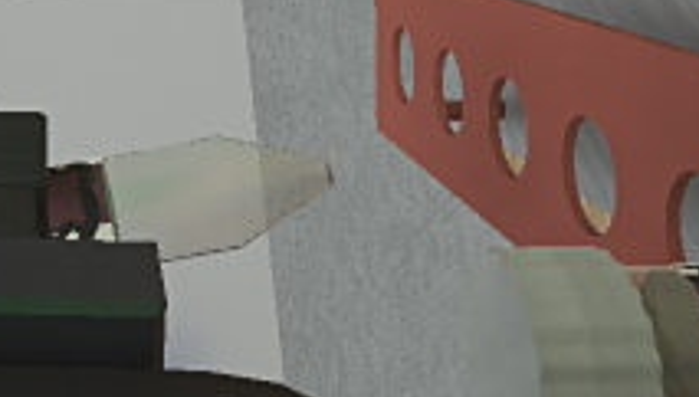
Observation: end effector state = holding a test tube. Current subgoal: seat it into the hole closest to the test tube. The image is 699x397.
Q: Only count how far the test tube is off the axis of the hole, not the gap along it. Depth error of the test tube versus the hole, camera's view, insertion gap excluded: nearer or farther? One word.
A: nearer

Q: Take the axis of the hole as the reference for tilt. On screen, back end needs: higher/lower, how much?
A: Higher, 9°

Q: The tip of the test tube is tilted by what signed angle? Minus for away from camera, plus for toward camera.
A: +5°

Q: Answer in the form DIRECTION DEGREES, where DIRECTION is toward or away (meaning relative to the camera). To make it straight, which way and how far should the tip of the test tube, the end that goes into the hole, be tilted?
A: away 5

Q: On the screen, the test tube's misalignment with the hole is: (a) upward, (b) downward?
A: (a) upward

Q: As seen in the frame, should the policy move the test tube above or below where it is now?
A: Below
